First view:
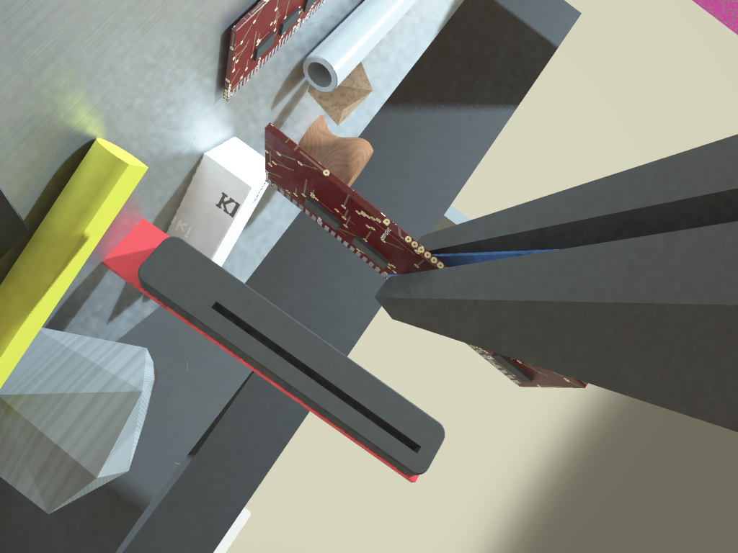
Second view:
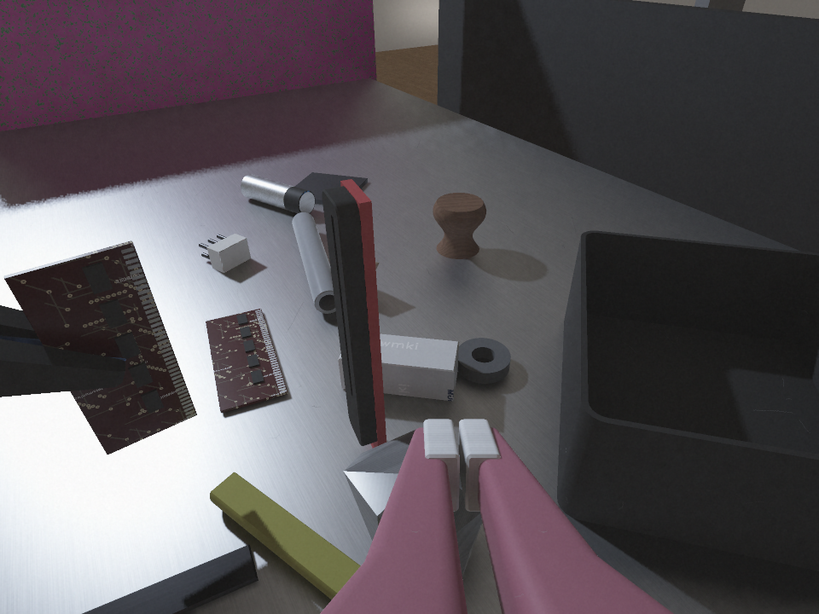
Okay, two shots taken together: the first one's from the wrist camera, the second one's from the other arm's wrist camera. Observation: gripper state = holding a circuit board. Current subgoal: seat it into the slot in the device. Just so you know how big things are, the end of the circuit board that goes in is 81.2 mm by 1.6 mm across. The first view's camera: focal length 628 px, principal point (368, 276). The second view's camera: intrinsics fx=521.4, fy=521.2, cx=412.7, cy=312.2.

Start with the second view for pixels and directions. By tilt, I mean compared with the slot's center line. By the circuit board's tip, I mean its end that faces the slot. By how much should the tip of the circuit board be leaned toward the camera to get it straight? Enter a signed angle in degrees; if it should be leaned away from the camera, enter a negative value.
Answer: 10°

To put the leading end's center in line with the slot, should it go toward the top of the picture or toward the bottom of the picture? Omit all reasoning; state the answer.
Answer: Down

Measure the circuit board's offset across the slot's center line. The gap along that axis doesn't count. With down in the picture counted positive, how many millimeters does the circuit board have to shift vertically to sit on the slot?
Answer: 7.5 mm

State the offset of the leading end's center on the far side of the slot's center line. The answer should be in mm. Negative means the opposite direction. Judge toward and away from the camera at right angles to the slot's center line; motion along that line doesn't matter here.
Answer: 13.0

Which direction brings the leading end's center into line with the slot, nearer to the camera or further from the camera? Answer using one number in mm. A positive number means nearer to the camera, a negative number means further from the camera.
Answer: 13.0

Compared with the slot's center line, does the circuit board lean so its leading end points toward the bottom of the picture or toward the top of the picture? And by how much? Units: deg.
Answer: 8 degrees up

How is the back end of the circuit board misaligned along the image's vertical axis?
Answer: Tilted down

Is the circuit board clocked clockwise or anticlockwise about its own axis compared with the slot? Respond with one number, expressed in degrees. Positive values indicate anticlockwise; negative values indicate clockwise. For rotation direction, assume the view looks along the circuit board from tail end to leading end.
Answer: -3
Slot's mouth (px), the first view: (317, 377)
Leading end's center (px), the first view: (394, 282)
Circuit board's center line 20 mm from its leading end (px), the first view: (412, 267)
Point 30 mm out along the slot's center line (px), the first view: (338, 358)
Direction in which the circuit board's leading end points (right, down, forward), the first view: [-0.16, 0.16, 0.97]
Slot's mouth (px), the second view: (343, 317)
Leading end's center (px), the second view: (169, 339)
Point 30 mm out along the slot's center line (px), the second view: (261, 338)
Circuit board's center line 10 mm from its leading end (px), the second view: (139, 350)
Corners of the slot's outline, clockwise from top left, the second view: (331, 216), (333, 219), (353, 397), (351, 393)
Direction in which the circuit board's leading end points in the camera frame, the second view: [0.81, -0.36, 0.46]
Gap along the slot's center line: 60.3 mm
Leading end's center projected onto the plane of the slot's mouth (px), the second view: (332, 300)
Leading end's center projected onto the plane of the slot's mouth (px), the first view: (338, 338)

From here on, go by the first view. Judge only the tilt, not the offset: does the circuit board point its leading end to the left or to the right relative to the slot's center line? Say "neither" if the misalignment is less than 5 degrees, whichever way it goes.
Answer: Right
